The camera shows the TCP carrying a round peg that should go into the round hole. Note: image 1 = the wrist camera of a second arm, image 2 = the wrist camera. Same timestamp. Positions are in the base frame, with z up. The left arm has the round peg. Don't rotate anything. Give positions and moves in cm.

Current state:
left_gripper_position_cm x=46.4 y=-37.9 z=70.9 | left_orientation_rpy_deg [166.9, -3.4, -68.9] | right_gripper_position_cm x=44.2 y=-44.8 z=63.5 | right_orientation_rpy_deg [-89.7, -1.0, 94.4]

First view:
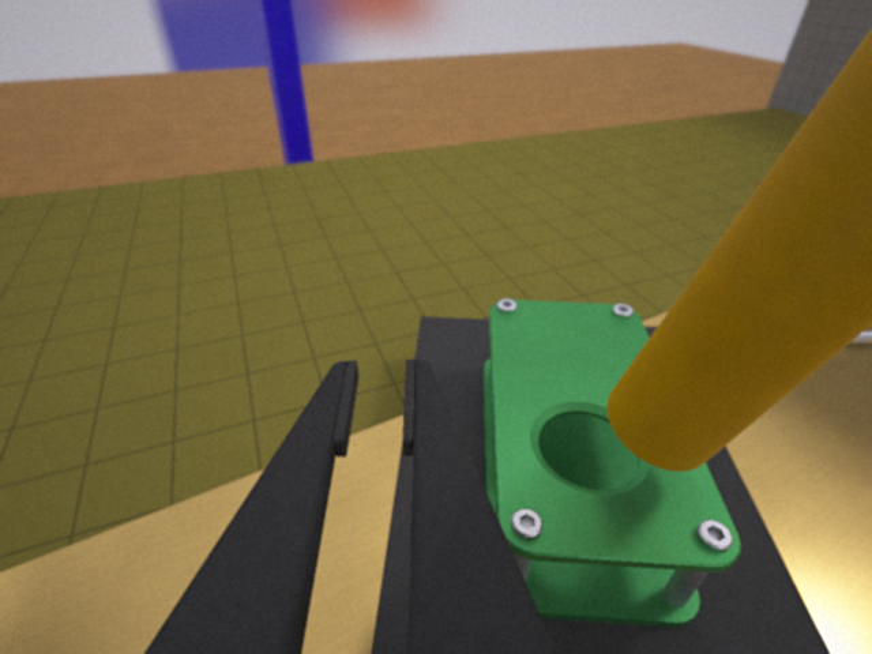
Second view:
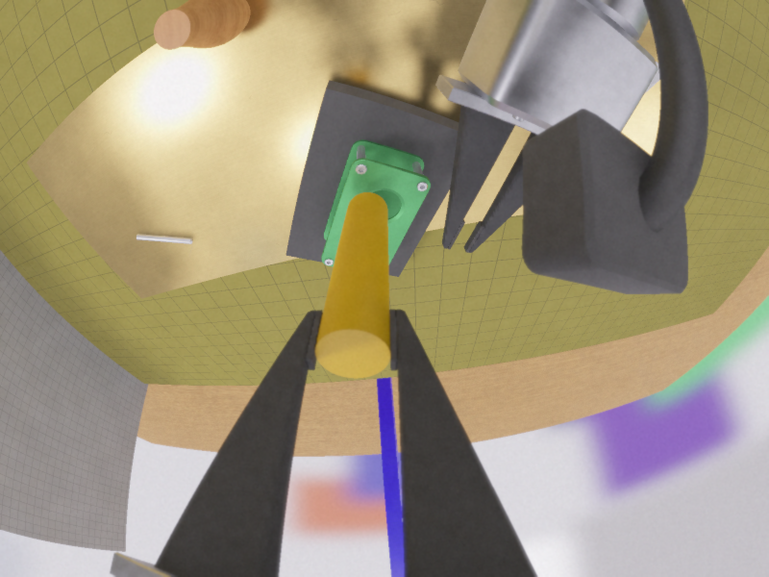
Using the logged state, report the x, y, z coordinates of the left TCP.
x=46.4 y=-37.9 z=70.9
